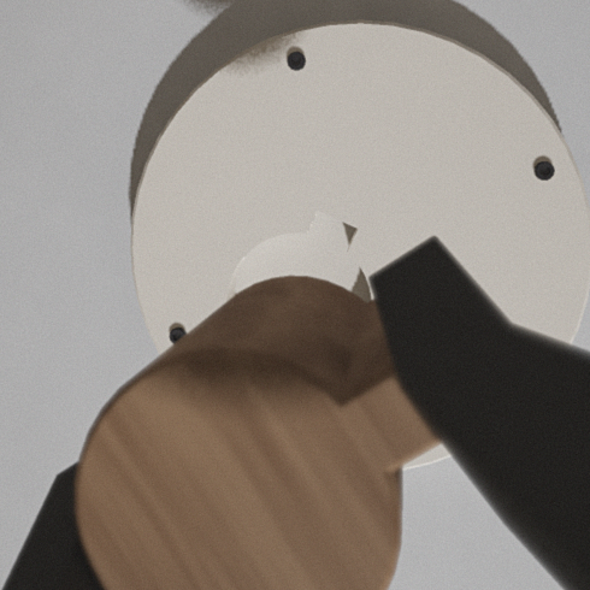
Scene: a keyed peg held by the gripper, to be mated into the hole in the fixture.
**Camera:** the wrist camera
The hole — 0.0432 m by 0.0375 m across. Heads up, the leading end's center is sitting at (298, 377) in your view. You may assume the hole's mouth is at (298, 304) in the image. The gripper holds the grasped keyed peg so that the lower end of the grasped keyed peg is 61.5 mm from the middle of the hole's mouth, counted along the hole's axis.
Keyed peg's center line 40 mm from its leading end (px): (247, 481)
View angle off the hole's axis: 16.1 deg
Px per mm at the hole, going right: 3.9
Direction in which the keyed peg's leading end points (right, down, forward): [0.17, -0.08, 0.98]
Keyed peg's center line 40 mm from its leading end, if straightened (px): (262, 501)
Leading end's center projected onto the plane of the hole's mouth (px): (323, 290)
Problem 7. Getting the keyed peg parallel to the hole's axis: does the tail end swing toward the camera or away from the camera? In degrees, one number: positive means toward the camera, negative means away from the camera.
-2.3
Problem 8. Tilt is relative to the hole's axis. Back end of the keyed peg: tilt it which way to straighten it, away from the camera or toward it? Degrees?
Away from the camera, 2.3°
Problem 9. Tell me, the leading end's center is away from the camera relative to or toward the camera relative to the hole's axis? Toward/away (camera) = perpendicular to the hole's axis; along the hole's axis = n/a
Toward
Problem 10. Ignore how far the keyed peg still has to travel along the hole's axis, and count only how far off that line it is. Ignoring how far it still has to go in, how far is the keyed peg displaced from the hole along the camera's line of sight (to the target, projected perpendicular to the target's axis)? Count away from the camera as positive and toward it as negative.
-6 mm
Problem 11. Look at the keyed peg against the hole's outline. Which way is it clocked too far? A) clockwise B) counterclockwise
A
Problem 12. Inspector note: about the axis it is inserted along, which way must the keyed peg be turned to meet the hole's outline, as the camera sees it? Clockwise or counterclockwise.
counterclockwise
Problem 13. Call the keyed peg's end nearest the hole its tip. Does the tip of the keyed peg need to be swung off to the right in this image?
No.
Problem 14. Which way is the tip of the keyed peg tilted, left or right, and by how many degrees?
Right, 3.4 degrees
